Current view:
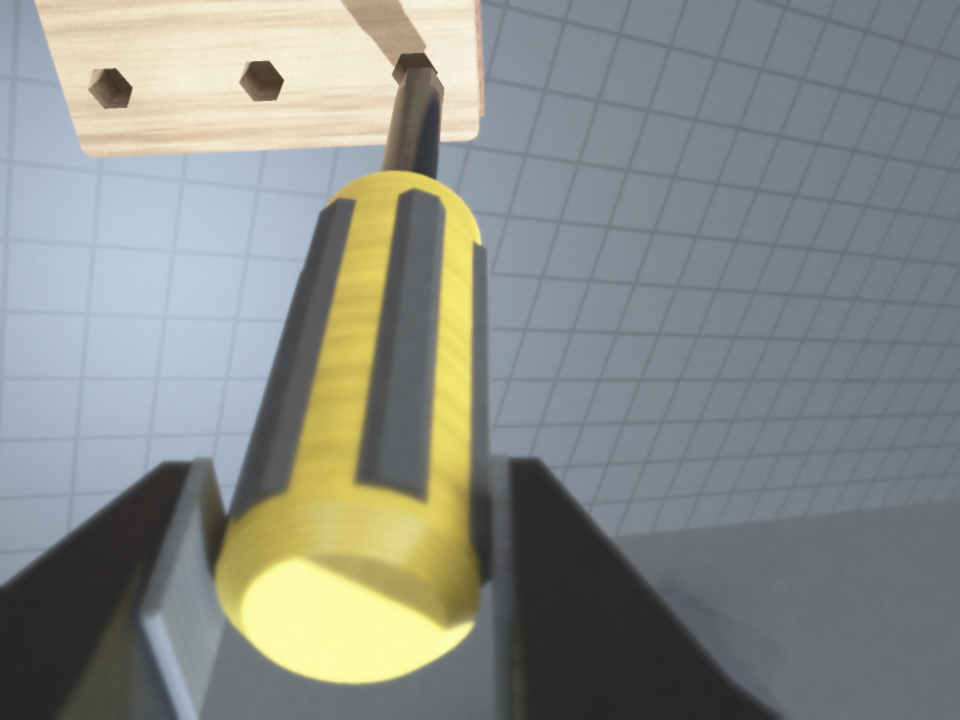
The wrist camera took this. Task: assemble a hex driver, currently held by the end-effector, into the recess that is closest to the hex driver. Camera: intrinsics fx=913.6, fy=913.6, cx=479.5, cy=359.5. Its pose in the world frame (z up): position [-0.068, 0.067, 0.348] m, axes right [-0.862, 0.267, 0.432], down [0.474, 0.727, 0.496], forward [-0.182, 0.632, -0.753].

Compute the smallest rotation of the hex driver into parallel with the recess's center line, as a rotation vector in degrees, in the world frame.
[2, 0, -1]

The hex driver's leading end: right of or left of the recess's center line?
Right

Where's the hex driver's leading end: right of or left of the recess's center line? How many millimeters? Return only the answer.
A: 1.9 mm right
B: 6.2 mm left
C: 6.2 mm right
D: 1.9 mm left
A

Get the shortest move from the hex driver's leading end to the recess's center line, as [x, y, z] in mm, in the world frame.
[1.6, -0.7, -0.8]

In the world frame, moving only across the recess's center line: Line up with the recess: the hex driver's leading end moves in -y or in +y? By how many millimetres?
-y, 0.7 mm

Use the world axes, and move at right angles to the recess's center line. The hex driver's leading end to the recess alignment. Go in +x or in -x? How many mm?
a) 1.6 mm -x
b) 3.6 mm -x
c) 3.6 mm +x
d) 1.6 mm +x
d

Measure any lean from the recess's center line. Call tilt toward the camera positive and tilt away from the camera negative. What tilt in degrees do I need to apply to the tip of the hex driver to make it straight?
-2°

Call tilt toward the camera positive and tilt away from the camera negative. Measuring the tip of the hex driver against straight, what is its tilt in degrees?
+2°

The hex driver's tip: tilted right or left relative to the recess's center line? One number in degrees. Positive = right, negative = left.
-1
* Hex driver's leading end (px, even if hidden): (421, 86)
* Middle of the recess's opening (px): (414, 73)
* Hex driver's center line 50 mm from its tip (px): (405, 200)
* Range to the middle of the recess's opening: 20.2 cm
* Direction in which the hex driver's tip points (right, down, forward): [0.00, -0.60, 0.80]
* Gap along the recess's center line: 7.9 mm
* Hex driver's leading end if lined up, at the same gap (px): (411, 85)
